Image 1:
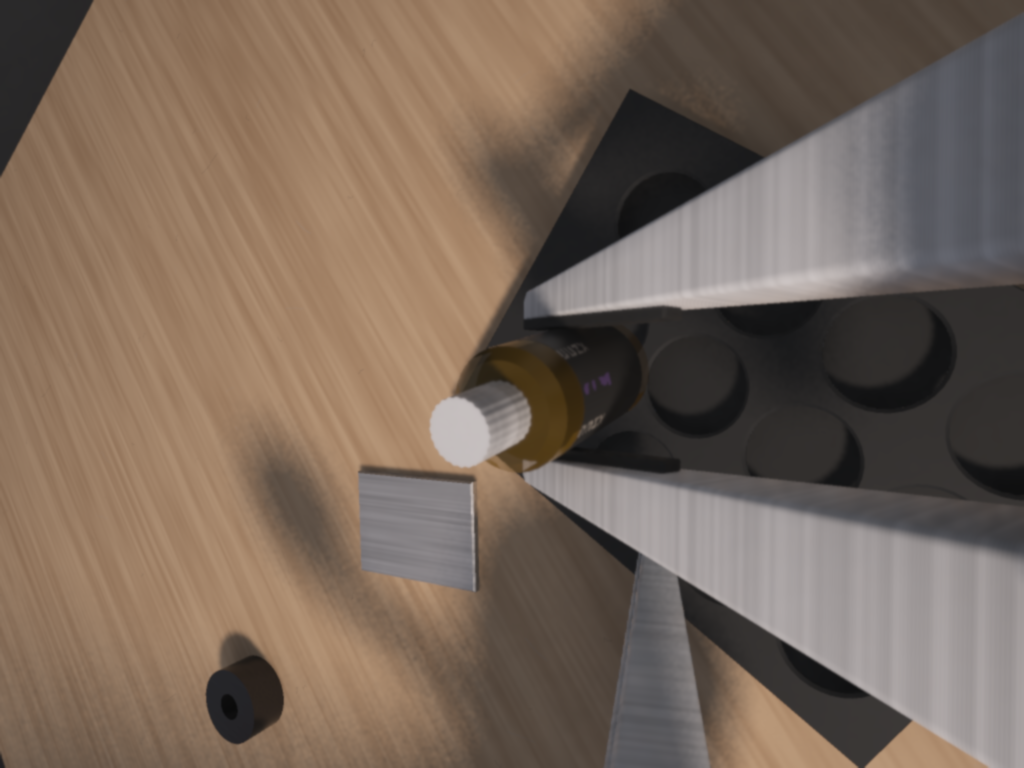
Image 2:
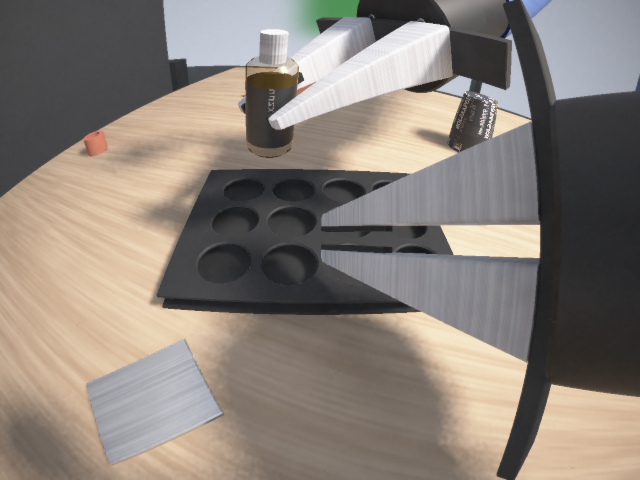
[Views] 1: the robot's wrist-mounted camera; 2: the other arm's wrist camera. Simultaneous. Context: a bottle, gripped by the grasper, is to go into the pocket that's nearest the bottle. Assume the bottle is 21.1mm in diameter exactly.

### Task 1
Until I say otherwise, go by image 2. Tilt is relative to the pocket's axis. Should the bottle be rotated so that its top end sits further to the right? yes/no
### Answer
no

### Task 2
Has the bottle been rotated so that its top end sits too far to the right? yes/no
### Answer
yes

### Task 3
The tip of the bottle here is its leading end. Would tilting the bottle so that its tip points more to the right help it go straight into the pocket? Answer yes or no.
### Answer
yes

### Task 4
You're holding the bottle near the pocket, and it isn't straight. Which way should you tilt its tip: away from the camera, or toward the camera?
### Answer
toward

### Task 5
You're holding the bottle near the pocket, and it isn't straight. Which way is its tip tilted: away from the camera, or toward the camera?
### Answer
away

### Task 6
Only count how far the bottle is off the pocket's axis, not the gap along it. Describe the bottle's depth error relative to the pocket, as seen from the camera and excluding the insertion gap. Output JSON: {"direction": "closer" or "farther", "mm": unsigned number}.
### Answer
{"direction": "farther", "mm": 1.7}

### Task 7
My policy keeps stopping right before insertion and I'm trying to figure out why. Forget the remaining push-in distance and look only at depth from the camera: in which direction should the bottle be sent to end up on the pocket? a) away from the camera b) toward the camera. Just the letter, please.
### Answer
b

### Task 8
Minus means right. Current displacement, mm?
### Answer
9.8 mm

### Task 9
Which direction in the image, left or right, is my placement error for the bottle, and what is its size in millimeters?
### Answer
Left, 9.8 mm

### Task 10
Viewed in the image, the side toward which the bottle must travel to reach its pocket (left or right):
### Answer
Right
